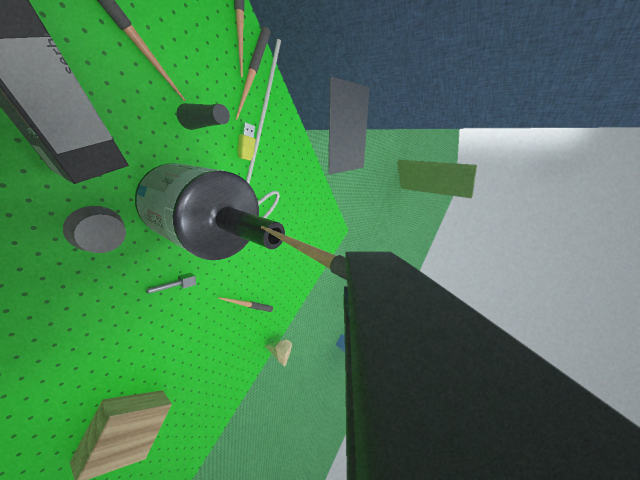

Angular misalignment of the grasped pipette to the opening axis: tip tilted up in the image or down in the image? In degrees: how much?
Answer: 5° up
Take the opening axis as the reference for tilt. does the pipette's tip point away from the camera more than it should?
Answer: no
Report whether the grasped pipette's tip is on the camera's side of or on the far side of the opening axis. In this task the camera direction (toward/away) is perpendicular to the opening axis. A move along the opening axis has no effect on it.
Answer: camera's side
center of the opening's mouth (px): (275, 236)
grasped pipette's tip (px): (261, 227)
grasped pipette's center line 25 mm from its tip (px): (294, 243)
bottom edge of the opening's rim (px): (272, 244)
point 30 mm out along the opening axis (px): (314, 250)
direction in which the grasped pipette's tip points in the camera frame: [-0.77, -0.34, 0.54]
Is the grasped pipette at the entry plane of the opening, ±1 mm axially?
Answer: yes
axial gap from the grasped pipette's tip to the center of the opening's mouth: 0 mm
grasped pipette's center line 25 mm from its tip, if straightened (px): (294, 238)
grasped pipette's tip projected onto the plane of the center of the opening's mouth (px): (261, 227)
